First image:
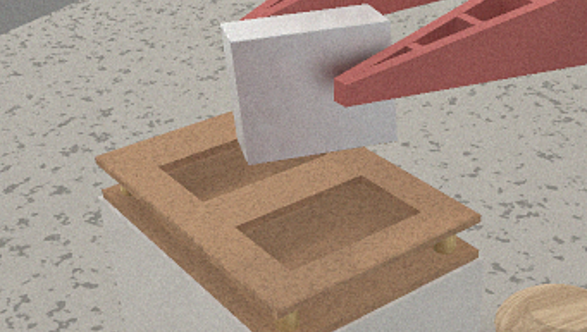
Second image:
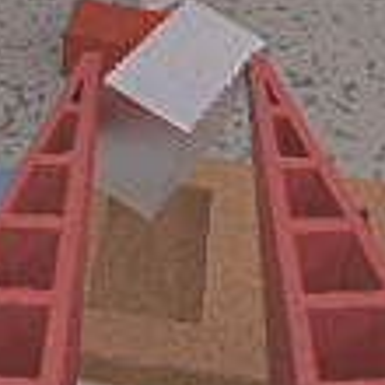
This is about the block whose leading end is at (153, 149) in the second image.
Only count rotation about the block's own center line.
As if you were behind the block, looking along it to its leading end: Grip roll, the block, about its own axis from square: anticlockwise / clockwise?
Clockwise
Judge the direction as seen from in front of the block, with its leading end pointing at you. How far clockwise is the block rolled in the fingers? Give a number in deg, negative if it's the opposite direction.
-29
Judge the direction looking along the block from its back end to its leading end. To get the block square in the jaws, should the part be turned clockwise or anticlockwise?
Anticlockwise
